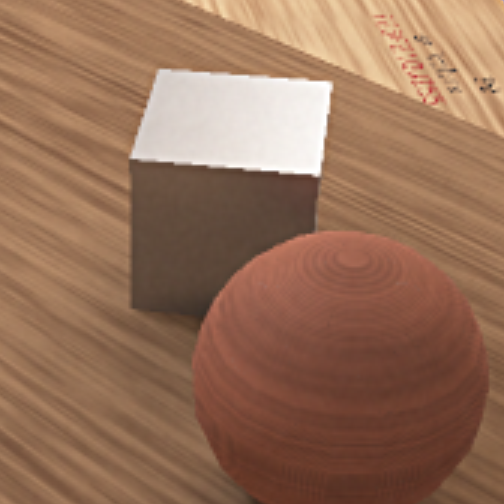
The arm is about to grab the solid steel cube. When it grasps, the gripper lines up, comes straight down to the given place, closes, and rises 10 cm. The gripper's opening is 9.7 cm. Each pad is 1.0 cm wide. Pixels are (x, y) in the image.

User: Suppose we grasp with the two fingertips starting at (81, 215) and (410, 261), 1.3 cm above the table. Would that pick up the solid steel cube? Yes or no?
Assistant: Yes
